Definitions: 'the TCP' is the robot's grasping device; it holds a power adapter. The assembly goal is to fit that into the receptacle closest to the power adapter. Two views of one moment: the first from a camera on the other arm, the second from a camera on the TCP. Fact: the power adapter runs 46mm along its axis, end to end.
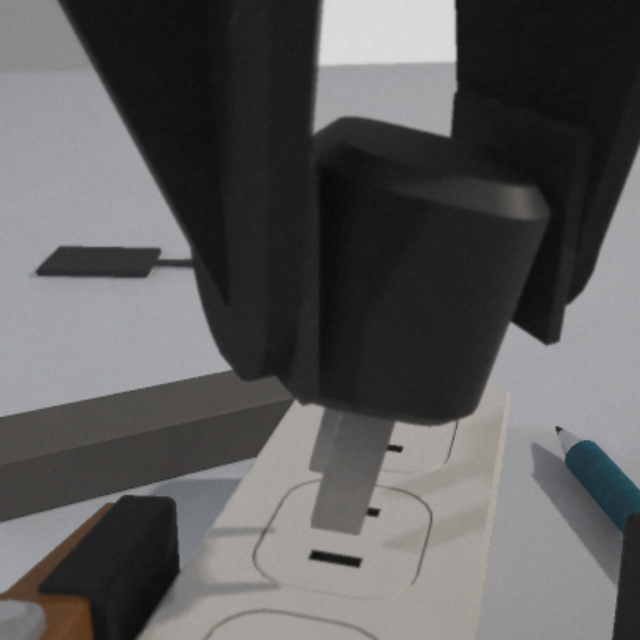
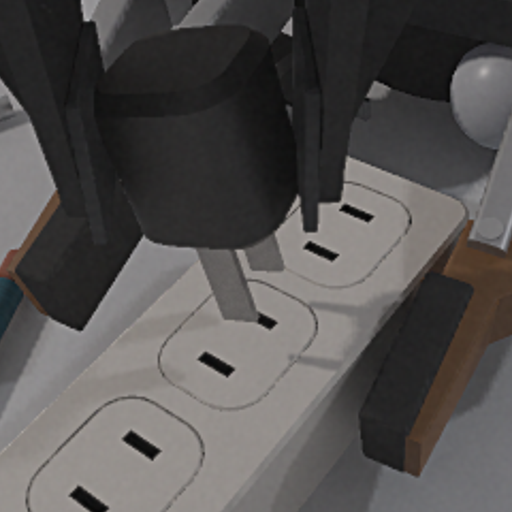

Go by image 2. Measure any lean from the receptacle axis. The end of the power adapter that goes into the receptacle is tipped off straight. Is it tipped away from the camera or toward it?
toward
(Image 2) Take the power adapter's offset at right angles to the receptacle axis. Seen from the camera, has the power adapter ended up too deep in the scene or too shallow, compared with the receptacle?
Too deep
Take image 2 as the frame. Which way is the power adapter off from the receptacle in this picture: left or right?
right
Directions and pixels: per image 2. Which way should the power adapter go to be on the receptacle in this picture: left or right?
left
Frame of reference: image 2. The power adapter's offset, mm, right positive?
4.3 mm
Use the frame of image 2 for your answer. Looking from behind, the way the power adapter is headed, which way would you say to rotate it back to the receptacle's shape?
Clockwise.
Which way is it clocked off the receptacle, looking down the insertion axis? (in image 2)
Counterclockwise
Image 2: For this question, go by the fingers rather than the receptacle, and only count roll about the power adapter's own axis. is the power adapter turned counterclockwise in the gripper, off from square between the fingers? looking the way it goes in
no
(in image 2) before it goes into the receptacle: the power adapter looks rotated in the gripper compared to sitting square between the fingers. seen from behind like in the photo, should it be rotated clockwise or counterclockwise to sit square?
counterclockwise
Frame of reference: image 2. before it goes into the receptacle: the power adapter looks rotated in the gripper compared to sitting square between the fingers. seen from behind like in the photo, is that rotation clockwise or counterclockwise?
clockwise
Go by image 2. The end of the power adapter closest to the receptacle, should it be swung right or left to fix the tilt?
It should be swung left.
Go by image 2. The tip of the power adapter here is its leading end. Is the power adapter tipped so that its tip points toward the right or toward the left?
Its tip points toward the right.
